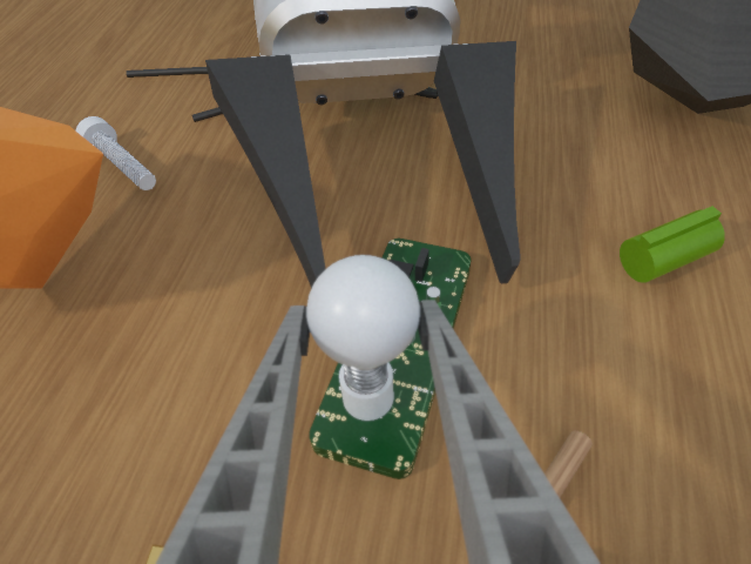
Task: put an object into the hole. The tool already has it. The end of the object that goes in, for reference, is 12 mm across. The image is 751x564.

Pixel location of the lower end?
(365, 376)
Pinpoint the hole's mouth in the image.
(365, 374)
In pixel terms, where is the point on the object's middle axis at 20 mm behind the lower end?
(364, 331)
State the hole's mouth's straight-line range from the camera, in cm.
16.6 cm
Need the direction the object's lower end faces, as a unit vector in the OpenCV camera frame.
[0.01, 0.69, 0.73]
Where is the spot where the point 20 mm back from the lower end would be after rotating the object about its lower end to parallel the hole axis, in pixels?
(361, 335)
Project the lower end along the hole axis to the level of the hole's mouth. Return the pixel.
(366, 382)
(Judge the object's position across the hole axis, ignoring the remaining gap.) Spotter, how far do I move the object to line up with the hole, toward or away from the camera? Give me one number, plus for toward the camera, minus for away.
-3 mm
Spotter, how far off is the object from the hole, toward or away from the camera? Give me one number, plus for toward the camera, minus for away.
+3 mm
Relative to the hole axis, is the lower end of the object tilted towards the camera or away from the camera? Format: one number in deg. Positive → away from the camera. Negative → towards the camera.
-3
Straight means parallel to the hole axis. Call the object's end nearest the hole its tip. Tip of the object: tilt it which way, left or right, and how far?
2° to the right
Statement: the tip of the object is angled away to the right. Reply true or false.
false
